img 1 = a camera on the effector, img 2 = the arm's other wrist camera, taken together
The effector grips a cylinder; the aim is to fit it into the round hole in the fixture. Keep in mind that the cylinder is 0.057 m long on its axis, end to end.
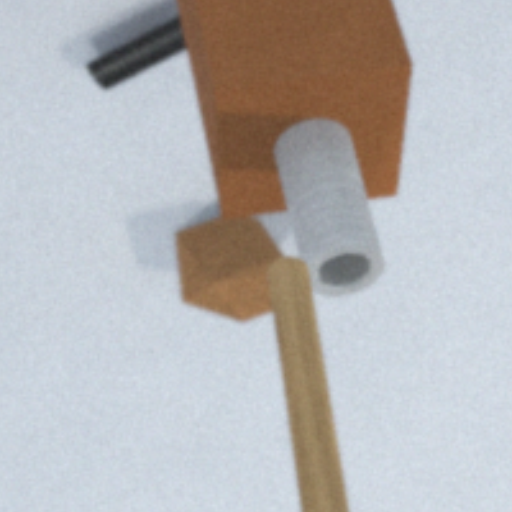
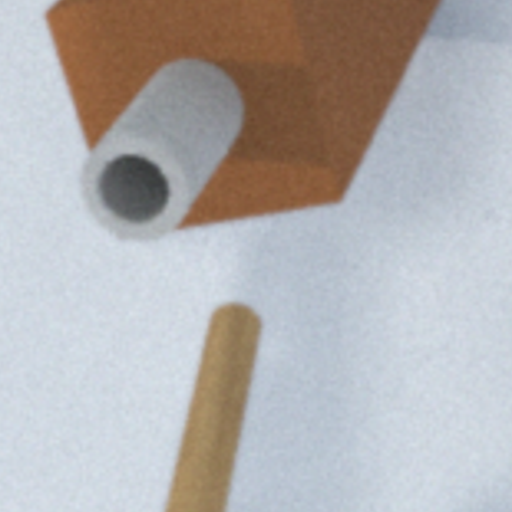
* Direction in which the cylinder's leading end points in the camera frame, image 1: [-0.12, -0.77, 0.63]
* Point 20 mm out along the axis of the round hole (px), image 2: (62, 286)
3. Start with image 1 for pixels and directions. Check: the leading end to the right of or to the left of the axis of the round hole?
Left
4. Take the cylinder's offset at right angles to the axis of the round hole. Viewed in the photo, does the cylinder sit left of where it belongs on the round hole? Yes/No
Yes
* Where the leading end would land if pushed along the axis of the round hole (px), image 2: (254, 288)
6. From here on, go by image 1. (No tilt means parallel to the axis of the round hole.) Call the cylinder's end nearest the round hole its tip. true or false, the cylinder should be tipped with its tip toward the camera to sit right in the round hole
true
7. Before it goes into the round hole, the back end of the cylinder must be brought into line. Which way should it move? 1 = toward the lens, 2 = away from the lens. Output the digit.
2
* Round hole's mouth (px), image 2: (133, 190)
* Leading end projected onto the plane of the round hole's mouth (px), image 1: (276, 222)
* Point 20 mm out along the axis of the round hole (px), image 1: (379, 407)
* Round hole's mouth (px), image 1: (344, 271)
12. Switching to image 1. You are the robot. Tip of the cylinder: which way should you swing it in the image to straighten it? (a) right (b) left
b
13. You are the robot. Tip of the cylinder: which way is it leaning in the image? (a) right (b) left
a
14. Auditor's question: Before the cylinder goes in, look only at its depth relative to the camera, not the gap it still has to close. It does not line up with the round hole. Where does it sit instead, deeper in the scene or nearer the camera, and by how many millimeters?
Nearer the camera, 12.7 mm
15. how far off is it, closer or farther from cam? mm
closer, 12.7 mm
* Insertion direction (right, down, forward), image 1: [-0.20, -0.85, 0.48]
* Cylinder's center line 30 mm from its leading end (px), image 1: (320, 480)
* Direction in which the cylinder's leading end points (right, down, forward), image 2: [0.15, -0.67, 0.73]
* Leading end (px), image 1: (288, 271)
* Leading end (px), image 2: (235, 324)
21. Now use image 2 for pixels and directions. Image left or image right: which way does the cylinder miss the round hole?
Image right
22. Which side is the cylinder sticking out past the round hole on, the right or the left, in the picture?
right
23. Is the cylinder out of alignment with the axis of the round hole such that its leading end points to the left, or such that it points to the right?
Left
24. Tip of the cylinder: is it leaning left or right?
Left.
